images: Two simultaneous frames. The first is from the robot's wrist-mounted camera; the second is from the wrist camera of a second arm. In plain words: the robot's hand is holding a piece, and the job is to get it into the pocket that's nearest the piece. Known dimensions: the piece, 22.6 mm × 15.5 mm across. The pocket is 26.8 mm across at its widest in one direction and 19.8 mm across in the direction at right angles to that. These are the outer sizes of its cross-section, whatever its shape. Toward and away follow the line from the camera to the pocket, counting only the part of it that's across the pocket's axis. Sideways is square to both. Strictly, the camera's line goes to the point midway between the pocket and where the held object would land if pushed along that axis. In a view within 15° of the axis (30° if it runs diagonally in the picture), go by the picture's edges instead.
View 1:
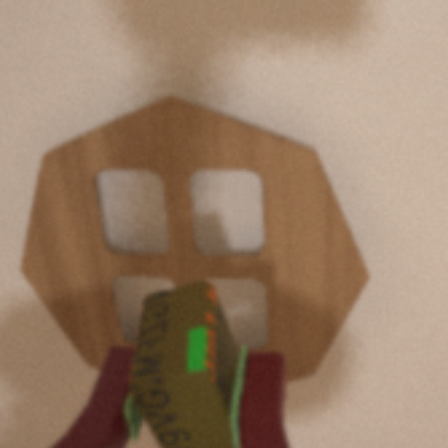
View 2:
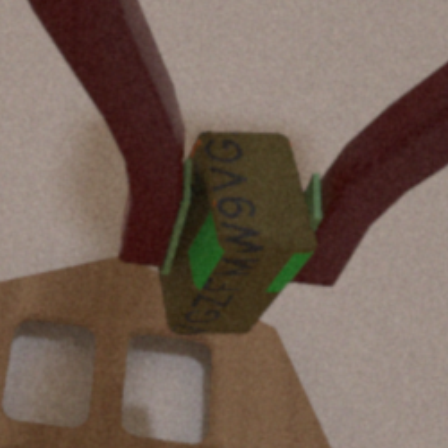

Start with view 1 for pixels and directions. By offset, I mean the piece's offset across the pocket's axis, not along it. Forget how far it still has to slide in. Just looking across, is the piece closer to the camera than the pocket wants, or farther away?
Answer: farther away

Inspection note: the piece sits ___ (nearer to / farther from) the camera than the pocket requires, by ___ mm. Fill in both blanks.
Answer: Farther from, 2.4 mm

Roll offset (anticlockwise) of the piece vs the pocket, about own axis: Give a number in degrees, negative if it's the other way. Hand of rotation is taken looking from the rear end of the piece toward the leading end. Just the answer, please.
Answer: 12.4

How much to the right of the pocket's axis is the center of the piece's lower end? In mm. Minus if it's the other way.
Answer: -1.0

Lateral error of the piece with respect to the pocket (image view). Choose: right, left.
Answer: Left

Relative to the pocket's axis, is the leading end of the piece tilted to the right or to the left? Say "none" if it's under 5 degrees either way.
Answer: Left

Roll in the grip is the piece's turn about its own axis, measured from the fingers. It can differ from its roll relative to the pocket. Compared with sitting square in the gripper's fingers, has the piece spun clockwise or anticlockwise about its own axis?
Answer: Anticlockwise
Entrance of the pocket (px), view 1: x=226, y=217
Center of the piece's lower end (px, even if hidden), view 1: x=192, y=327
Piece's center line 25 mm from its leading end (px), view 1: x=188, y=413
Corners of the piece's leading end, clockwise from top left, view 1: x=142, y=295, x=210, y=279, x=239, y=357, x=177, y=370
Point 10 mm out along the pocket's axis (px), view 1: x=221, y=235
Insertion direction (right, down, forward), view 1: [0.01, -0.49, 0.87]
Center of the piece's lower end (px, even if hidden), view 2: x=200, y=279
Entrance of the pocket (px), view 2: x=168, y=384
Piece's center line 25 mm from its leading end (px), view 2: x=251, y=196
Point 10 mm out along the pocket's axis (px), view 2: x=175, y=363
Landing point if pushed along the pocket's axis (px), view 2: x=160, y=391
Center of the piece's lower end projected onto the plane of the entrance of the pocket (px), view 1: x=221, y=223

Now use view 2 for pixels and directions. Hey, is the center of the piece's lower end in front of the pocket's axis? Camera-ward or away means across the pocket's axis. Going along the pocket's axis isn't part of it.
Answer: Yes

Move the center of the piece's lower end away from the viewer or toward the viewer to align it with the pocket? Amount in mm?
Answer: Away, 2.4 mm
